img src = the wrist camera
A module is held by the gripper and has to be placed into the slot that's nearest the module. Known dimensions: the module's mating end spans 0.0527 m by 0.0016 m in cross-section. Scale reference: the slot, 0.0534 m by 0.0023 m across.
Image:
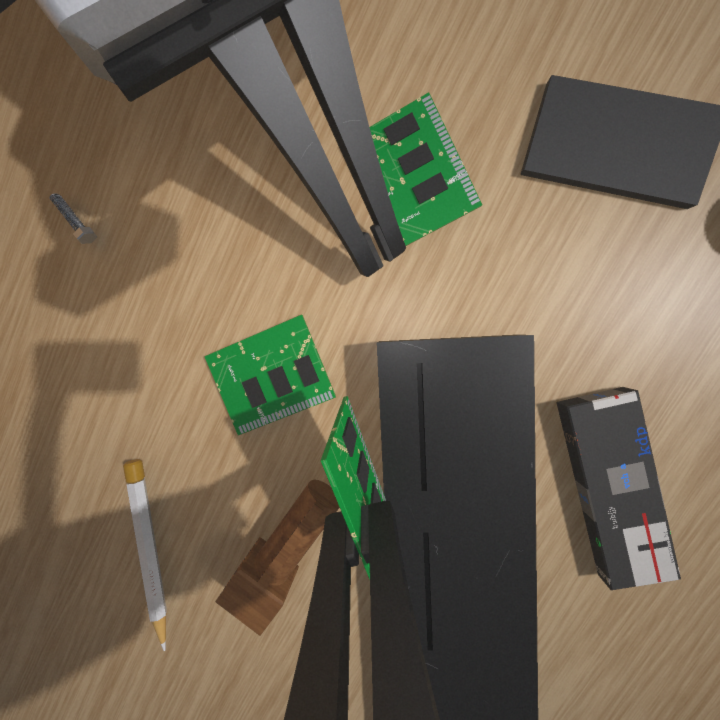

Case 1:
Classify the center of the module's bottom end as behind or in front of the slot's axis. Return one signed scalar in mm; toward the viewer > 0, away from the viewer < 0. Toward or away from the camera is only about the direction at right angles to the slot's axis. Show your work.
Leading end at [367, 455], slot at [421, 427]
Gap along the axis ≈ 7.7 mm
Pushed straight in, it lands at [368, 448]
Its miss has a component of 22.4 px away from the viewer
Scale that way ≈ 2.35 px/mm
Offset = 22.4 / 2.35 = 9.5 mm
=> -9.5
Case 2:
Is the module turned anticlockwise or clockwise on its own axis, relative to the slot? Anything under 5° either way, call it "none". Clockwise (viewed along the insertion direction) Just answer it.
Anticlockwise
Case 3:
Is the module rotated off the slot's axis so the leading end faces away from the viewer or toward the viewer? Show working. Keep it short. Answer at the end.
Leading end at [367, 455]
30 mm back along its center line: [360, 509]
If it were straight, that would be at [359, 490]
The difference has a component of 19.8 px away from the viewer
At about 3.1 px/mm, that's 19.8 / 3.1 = 6.4 mm
Its back end leans asin(6.4 / 30) = 12° that way, so its leading end points toward the viewer
=> Toward
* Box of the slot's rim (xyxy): [416, 363, 427, 490]
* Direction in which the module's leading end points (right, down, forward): [0.10, -0.29, 0.95]
